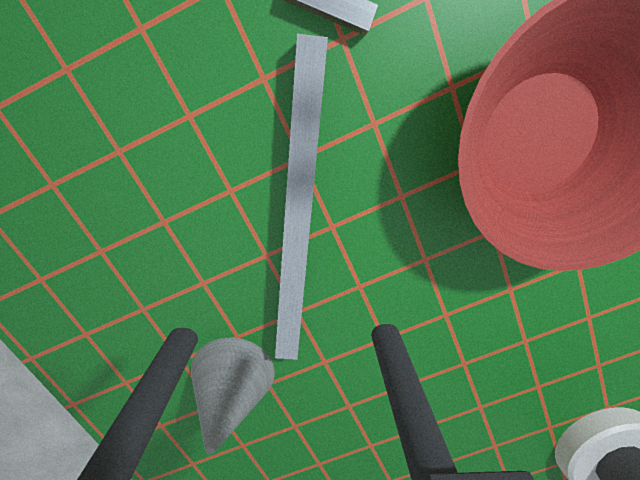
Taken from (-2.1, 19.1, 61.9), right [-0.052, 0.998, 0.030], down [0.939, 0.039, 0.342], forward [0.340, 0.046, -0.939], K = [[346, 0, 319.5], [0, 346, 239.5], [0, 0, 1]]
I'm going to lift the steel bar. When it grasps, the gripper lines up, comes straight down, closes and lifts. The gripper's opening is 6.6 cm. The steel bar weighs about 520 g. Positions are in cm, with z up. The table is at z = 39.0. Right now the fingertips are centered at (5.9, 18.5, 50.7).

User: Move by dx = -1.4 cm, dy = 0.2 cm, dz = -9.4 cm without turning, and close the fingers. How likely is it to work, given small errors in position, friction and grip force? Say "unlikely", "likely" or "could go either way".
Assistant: unlikely

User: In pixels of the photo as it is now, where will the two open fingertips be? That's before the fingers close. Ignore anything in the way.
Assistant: (245, 227) and (351, 226)

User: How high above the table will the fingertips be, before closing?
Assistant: 2.3 cm

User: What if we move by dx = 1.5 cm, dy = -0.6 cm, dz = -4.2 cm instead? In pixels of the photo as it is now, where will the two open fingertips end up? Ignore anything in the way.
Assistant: (213, 310) and (342, 308)

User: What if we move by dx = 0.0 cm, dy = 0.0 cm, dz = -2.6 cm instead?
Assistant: (216, 301) and (361, 299)

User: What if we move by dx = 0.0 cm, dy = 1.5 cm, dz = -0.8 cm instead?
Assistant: (241, 325) and (403, 322)

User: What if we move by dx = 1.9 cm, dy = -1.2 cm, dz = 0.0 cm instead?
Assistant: (172, 375) and (337, 372)

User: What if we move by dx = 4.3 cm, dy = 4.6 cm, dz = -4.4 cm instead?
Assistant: (313, 356) and (431, 353)

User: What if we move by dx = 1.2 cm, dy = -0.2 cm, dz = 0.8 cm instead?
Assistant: (189, 375) and (366, 371)

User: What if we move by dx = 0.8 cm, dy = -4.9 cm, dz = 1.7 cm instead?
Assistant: (36, 385) and (234, 380)
